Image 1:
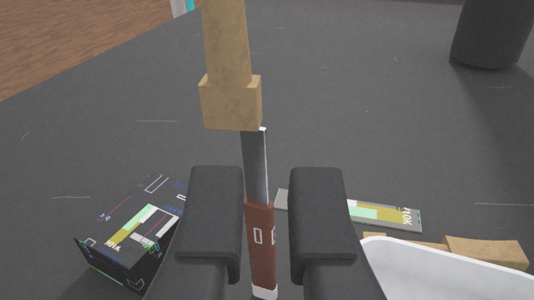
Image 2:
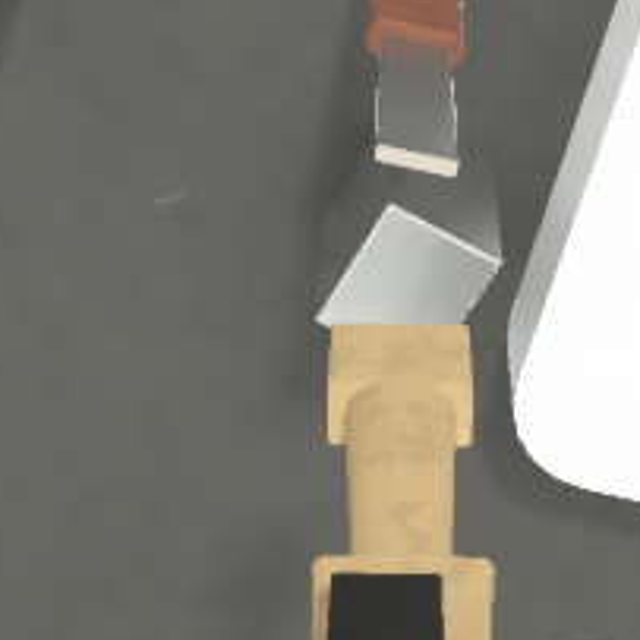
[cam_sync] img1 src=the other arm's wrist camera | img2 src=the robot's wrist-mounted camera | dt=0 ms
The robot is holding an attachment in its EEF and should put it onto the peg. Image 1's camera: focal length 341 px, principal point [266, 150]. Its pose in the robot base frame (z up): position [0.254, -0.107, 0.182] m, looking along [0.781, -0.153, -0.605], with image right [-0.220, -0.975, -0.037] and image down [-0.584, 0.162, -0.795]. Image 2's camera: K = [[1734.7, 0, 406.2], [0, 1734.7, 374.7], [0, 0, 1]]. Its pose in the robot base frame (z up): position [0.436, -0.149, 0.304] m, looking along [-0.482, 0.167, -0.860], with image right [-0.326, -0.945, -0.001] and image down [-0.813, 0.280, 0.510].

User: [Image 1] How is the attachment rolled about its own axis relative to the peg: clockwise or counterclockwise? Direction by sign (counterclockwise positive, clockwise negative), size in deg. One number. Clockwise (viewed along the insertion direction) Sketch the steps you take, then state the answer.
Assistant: Across its leading end, its midline runs from [208, 122] to [260, 124]
Matched to the peg, that would run from [210, 119] to [259, 127]
So it's rolled about 12° counterclockwise
Answer: 12
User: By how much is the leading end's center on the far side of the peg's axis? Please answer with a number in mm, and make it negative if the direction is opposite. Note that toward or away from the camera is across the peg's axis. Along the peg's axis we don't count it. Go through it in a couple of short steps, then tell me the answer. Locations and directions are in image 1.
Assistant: Image 1: leading end at [234, 123], peg at [252, 127]
Image 2: leading end at [399, 353], peg at [416, 160]
Let g be the gap along the axis, d the offset away from image 1's camera, and s the offset to the right in image 1
s ≈ -5.9 mm
In image 1 it looks 1.5 mm out along the axis: 0.84 g + 0.55 d + 0.02 s = 1.5
In image 2 it looks 22.5 mm out along the axis: 0.4 g - 0.9 d - 0.18 s = 22.5
Solving: g = 13.6 mm, d = -17.8 mm
Answer: -17.8
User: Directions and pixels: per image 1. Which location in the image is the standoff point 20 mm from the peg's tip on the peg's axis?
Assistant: [248, 76]
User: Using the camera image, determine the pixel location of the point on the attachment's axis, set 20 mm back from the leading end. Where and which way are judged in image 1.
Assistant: [227, 58]
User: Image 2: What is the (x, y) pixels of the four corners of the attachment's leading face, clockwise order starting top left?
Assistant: [331, 322], [468, 323], [466, 384], [331, 382]
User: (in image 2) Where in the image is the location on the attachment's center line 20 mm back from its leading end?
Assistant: [400, 443]
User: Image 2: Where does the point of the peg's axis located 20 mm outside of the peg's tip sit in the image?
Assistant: [417, 235]
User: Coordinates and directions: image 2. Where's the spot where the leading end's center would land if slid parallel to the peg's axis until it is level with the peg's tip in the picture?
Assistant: [400, 299]
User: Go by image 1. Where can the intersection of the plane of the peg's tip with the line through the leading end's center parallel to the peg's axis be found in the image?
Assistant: [238, 158]
